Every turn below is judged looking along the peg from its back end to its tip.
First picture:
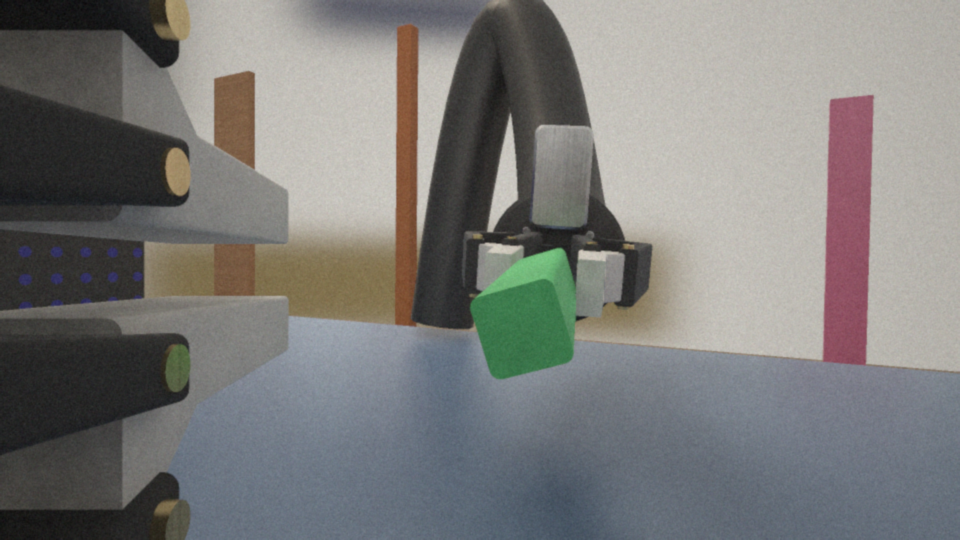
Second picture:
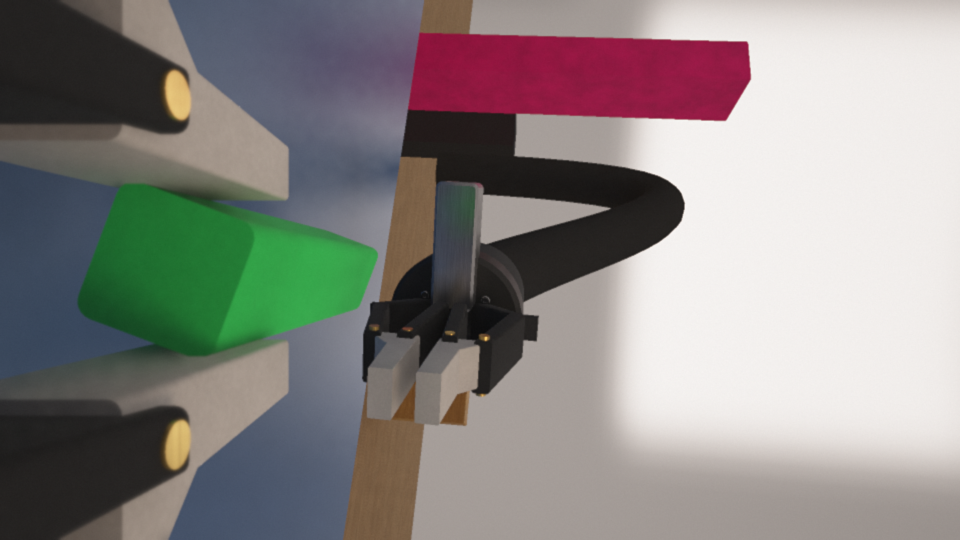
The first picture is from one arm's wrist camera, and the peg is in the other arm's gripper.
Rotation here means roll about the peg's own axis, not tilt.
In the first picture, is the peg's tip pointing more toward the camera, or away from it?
Toward
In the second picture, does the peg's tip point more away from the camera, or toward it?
Away
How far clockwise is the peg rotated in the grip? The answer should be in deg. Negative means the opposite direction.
21
